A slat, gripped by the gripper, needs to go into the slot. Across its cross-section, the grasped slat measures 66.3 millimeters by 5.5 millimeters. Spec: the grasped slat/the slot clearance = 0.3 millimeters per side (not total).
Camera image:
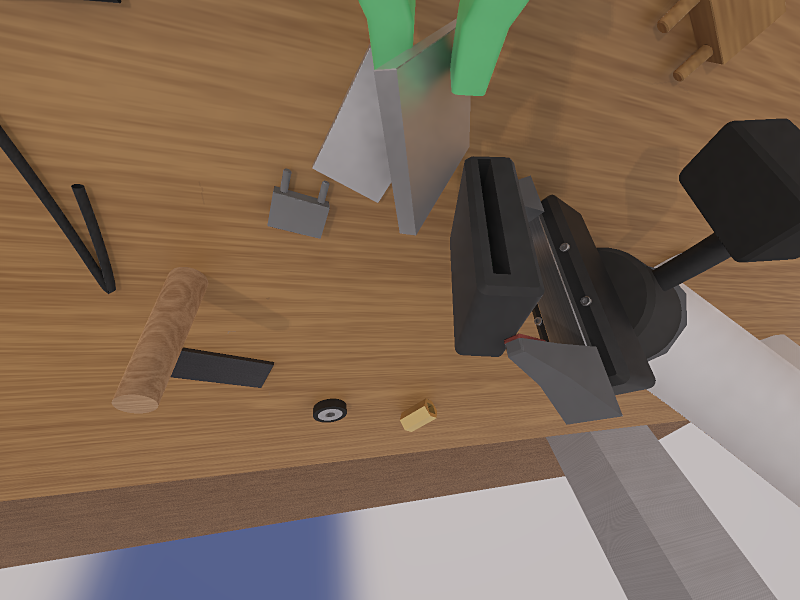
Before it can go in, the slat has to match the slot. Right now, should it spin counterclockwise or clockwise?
counterclockwise

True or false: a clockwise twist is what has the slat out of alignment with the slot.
True

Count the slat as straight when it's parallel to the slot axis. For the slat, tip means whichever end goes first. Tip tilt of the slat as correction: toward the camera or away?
As correction, the tip should be tilted 8° away from the camera.

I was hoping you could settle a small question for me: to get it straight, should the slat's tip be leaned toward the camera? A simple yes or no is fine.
No

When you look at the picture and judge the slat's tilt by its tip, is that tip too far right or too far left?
The tip is too far right.

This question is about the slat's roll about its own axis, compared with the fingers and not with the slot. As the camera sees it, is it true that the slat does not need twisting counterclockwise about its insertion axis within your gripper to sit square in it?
No

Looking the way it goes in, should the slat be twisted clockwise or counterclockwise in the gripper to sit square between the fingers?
It should be twisted counterclockwise in the gripper.

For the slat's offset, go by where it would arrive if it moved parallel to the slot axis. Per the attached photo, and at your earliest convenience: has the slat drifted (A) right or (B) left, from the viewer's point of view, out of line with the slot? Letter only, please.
B

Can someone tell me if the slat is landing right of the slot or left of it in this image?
It's landing left of it.

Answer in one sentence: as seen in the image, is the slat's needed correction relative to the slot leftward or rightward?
Its needed correction is rightward.
